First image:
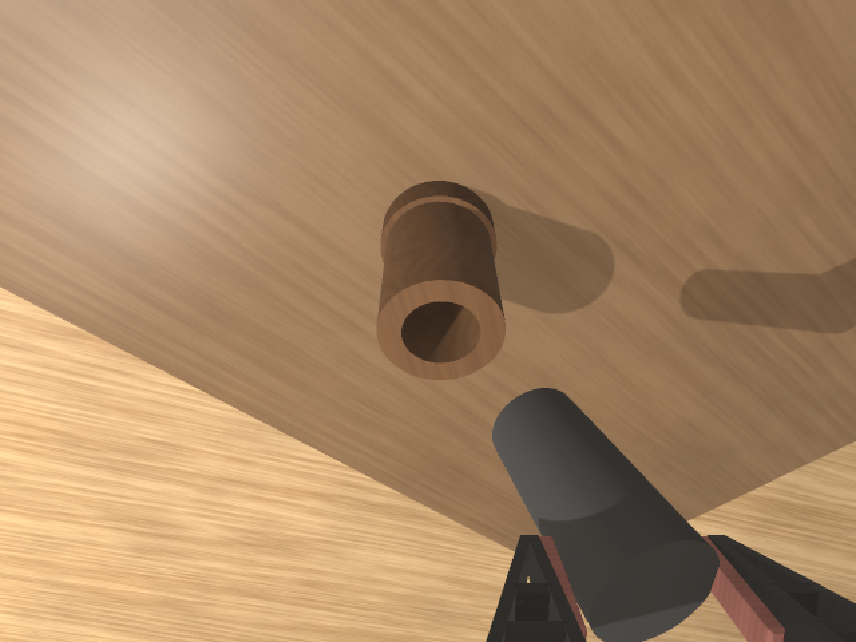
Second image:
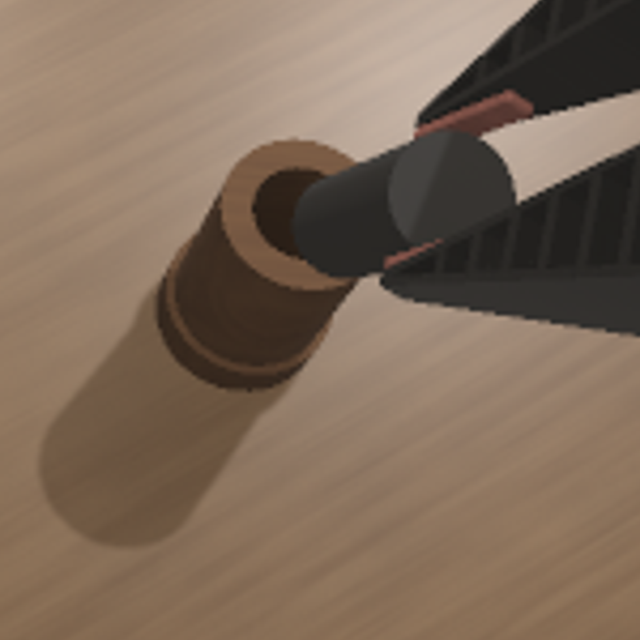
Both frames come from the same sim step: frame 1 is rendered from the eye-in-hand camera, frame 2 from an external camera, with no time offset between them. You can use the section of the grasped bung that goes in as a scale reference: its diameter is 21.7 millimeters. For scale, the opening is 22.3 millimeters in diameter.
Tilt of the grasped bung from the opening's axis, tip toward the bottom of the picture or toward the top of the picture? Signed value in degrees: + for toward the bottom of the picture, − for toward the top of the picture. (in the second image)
-18
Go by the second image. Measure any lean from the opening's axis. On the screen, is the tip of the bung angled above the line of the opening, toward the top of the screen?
Yes
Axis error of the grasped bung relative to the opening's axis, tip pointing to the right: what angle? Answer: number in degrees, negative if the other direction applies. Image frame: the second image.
-6
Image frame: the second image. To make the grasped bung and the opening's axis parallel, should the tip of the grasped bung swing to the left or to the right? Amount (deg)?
Right, 6°
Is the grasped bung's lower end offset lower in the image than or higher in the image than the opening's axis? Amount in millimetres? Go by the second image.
Lower, 20 mm
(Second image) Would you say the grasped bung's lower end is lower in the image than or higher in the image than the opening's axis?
Lower
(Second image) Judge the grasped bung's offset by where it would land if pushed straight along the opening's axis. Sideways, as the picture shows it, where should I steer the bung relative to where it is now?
Further right
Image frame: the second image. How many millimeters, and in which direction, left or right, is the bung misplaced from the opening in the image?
5 mm, left
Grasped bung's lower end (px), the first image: (534, 426)
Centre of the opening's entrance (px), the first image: (440, 333)
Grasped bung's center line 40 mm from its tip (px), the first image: (639, 571)
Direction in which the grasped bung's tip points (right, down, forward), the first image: [-0.26, -0.43, 0.86]
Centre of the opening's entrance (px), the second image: (303, 213)
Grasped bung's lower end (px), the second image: (342, 227)
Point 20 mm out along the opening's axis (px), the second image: (331, 171)
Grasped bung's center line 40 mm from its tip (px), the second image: (440, 199)
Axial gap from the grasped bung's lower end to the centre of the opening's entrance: 35 mm
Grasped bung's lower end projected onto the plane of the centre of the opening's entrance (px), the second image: (292, 298)
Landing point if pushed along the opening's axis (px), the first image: (514, 328)
